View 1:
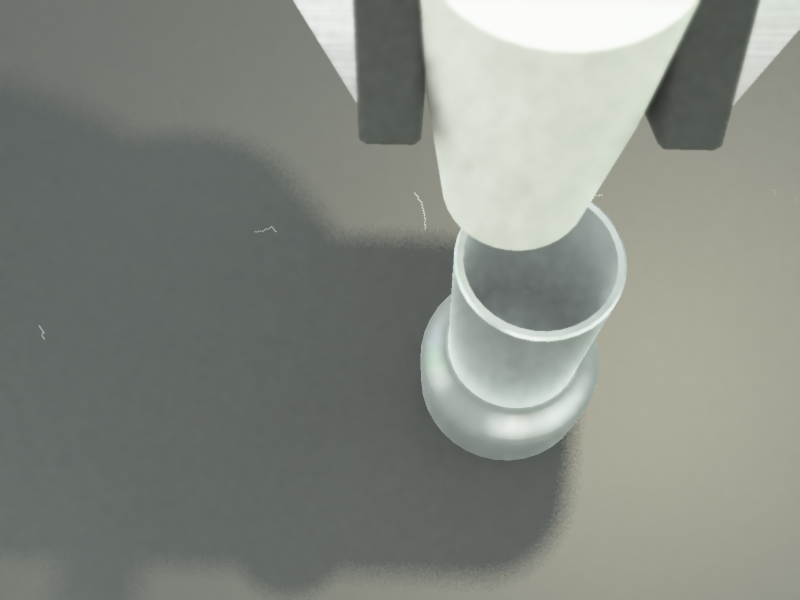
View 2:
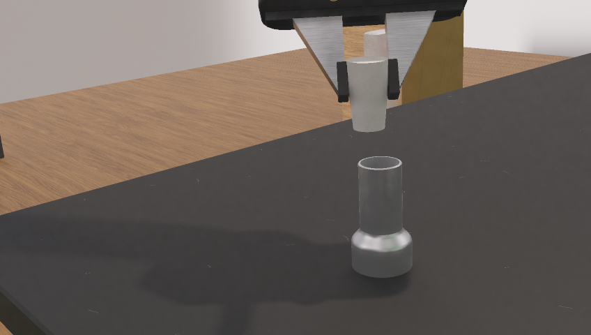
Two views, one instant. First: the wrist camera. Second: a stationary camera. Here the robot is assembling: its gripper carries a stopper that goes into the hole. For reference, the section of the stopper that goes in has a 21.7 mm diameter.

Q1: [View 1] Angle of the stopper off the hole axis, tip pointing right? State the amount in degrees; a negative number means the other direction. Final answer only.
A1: 0

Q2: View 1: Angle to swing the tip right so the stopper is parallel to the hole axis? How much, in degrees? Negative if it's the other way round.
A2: 0
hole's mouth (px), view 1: (540, 258)
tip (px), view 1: (515, 184)
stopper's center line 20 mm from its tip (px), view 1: (535, 84)
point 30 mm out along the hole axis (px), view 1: (574, 147)
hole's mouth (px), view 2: (379, 162)
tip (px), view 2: (369, 127)
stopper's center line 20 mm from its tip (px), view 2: (368, 93)
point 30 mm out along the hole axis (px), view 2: (378, 112)
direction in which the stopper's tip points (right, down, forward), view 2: [0.06, 0.95, 0.30]
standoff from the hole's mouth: 20.9 mm
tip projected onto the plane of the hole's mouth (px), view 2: (369, 162)
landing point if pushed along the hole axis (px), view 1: (501, 254)
